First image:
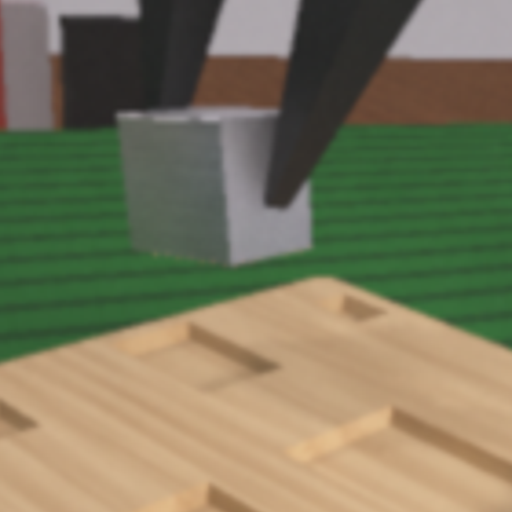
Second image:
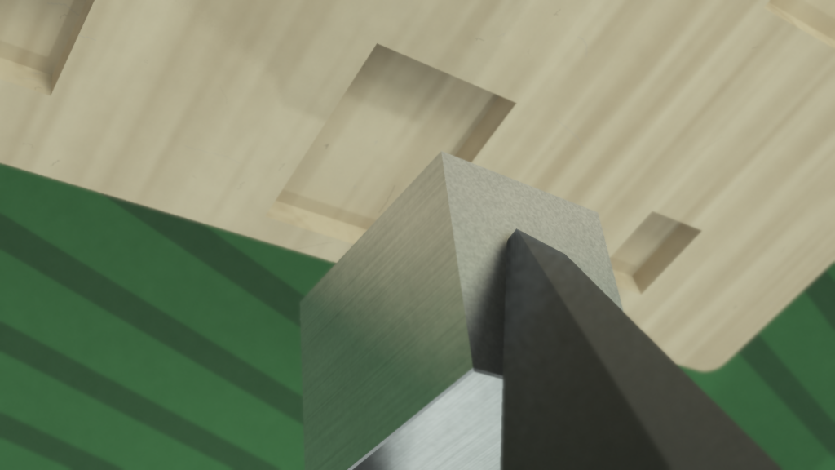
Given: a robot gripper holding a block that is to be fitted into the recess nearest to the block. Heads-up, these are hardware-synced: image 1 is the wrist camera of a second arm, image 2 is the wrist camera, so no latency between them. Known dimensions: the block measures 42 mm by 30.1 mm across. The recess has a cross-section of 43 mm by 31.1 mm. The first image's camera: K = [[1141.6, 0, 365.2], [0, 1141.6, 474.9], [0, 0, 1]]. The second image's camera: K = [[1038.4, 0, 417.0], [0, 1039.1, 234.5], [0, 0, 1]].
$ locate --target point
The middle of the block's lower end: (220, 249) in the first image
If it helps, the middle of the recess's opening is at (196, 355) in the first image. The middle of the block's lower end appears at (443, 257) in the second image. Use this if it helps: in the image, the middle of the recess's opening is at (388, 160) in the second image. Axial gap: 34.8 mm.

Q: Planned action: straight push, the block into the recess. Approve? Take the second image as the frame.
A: Not yet. Swing the block's tail end 8 degrees to the right and 7 degrees toward the viewer, pivoting on its leading end. Shift the block 4.1 mm to the left and 6.4 mm away from the viewer. Then slide it straight in.
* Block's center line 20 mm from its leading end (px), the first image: (215, 176)
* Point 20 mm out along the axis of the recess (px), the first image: (197, 292)
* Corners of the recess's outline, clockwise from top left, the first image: (109, 343), (189, 321), (283, 367), (204, 394)
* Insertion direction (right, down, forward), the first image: [-0.10, 0.87, 0.49]
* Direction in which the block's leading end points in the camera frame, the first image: [0.03, 0.93, 0.37]
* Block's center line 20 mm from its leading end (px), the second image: (457, 362)
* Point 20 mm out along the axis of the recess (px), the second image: (410, 230)
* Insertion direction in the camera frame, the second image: [-0.21, -0.67, 0.71]
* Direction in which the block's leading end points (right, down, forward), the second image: [-0.09, -0.78, 0.61]
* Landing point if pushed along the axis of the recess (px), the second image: (401, 129)
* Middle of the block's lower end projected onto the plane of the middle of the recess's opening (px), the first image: (216, 362)
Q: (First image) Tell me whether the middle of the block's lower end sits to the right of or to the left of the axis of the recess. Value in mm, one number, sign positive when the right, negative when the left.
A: 6.2
